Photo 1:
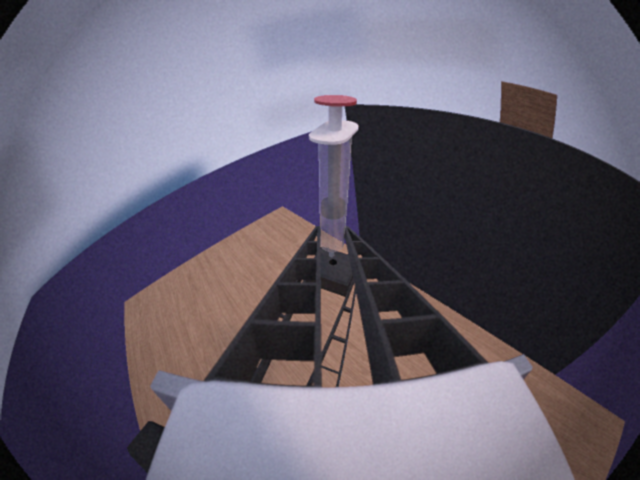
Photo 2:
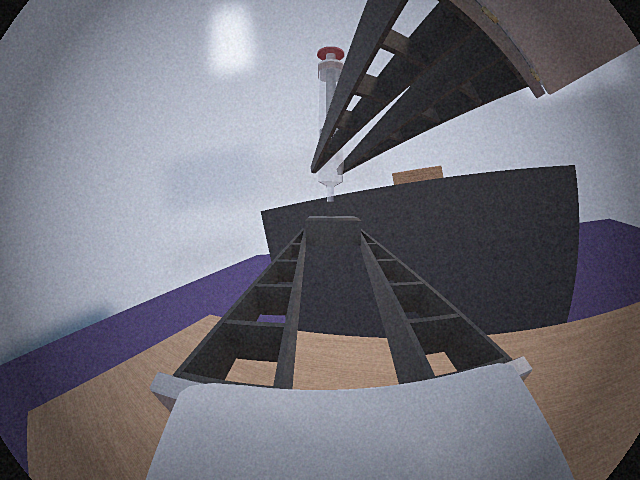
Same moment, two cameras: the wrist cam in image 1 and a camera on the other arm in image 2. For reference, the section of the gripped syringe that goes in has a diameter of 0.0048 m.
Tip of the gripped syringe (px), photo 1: (331, 255)
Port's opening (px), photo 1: (333, 262)
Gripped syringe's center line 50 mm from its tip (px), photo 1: (333, 196)
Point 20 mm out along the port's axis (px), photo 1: (334, 242)
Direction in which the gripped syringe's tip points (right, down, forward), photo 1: [0.02, 0.70, 0.72]
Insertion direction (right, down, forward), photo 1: [0.00, 0.74, 0.68]
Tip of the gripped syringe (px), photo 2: (330, 201)
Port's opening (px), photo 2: (330, 216)
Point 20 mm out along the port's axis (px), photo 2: (330, 185)
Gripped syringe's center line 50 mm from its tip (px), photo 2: (330, 123)
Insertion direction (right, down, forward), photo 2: [0.00, 0.99, 0.14]
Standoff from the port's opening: 9.8 mm
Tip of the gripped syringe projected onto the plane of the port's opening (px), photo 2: (330, 216)
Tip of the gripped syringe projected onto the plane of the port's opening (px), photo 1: (331, 264)

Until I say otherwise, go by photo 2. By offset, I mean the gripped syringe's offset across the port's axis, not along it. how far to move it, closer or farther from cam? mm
farther, 2.6 mm

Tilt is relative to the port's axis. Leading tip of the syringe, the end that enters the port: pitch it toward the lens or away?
Toward the lens

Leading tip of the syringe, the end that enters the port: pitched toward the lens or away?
Away

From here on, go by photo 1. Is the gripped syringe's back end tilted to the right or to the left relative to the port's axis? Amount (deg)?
0°
